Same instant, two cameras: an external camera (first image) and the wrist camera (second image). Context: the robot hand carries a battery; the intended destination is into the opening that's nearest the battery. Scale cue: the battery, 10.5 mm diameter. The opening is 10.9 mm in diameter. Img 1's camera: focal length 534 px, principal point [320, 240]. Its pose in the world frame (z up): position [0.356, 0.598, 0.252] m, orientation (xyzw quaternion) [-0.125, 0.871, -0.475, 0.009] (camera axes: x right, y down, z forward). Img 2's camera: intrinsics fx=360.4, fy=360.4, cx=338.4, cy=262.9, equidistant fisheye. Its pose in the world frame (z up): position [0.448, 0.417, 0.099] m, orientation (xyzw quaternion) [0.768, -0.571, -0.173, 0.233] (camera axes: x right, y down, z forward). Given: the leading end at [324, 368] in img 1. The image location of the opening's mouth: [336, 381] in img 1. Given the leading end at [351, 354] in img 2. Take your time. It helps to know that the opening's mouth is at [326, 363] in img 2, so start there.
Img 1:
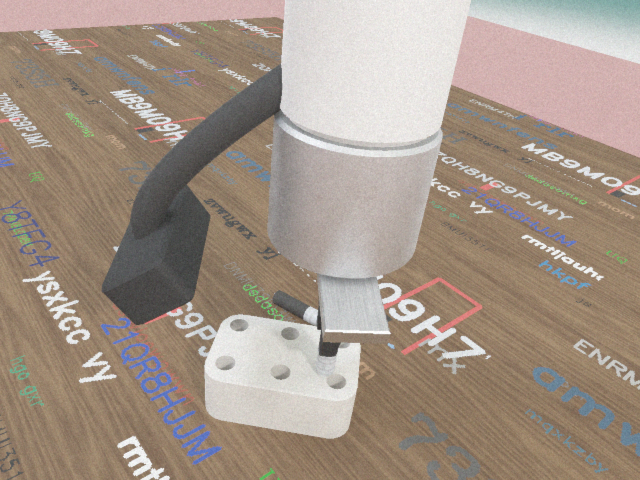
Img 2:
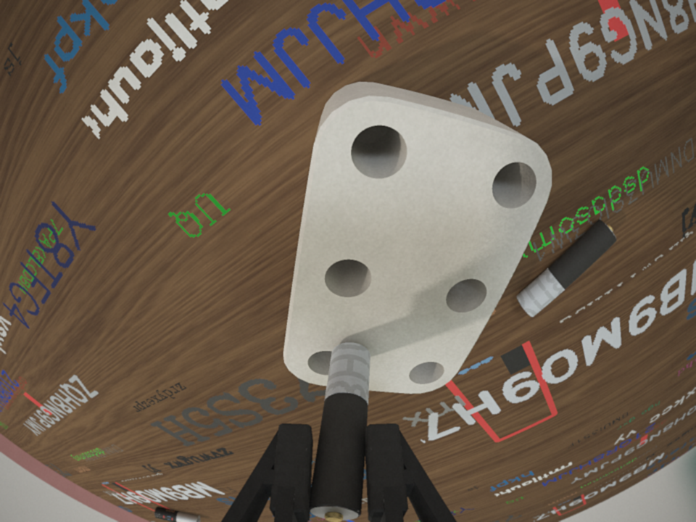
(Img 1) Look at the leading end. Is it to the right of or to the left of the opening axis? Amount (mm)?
7.3 mm left
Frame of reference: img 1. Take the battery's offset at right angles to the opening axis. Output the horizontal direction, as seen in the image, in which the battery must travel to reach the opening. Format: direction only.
right
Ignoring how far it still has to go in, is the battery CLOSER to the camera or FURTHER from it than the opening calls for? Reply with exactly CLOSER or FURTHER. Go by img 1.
FURTHER
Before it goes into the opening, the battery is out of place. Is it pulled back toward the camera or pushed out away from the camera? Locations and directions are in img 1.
Pushed out
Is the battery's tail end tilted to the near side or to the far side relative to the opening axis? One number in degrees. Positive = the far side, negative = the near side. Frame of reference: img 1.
-5.4
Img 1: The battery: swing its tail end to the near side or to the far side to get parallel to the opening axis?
Far side
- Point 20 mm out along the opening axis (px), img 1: [340, 354]
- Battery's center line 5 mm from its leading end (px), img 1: [325, 363]
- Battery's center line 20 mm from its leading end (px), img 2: [344, 416]
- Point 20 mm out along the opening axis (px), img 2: [324, 423]
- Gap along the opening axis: 2.0 mm
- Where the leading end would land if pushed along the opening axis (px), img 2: [350, 349]
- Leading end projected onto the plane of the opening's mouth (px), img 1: [324, 371]
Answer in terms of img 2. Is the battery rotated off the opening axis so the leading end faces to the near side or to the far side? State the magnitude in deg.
0.4° to the far side
